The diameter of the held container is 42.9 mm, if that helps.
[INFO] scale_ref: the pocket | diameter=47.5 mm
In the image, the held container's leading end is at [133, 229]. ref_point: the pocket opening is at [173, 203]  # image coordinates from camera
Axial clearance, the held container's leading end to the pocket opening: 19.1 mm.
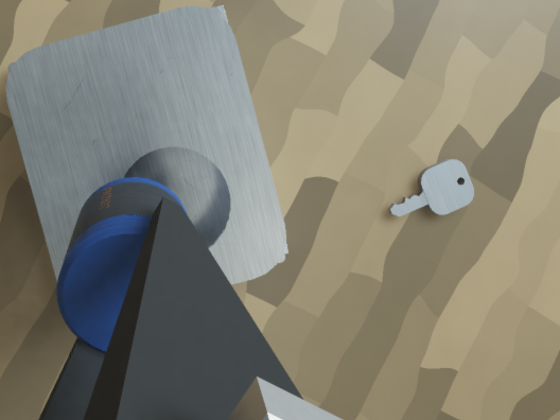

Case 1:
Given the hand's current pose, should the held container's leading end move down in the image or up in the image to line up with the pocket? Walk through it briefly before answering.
Leading end at [133, 229], pocket at [173, 203]
Gap along the axis ≈ 19.1 mm
Pushed straight in, it lands at [139, 219]
Its miss has a component of 15.9 px down in the image
Scale that way ≈ 2.39 px/mm
Offset = 15.9 / 2.39 = 6.7 mm
Final answer: Up
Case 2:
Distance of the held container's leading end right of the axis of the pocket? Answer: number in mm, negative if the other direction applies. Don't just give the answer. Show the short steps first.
Leading end at [133, 229], pocket at [173, 203]
Gap along the axis ≈ 19.1 mm
Pushed straight in, it lands at [139, 219]
Its miss has a component of 34.6 px left
Scale that way ≈ 2.4 px/mm
Offset = 34.6 / 2.4 = 14.4 mm
Final answer: -14.4
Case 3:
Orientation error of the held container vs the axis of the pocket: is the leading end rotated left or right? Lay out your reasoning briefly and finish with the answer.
Leading end at [133, 229]
30 mm back along its center line: [131, 264]
If it were straight, that would be at [122, 249]
The difference has a component of 8.6 px right
At about 3.03 px/mm, that's 8.6 / 3.03 = 2.8 mm
Its rear end leans asin(2.8 / 30) = 5° that way, so its leading end points left
Final answer: Left
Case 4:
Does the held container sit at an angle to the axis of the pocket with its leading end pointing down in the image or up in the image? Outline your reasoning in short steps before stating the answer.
Leading end at [133, 229]
30 mm back along its center line: [131, 264]
If it were straight, that would be at [122, 249]
The difference has a component of 15.7 px down in the image
At about 3.02 px/mm, that's 15.7 / 3.02 = 5.2 mm
Its rear end leans asin(5.2 / 30) = 10° that way, so its leading end points up in the image
Final answer: Up
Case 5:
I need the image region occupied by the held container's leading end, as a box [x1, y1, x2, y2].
[82, 181, 183, 276]
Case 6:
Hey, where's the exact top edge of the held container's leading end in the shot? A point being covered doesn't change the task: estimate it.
[133, 180]
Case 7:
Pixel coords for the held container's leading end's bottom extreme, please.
[133, 276]
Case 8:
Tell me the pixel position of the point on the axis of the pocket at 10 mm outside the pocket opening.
[172, 208]
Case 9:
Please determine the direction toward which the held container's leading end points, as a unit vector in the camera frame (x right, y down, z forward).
[-0.06, -0.21, 0.98]
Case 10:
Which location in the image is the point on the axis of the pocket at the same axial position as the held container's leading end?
[171, 212]
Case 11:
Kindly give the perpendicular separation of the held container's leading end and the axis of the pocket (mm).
15.9
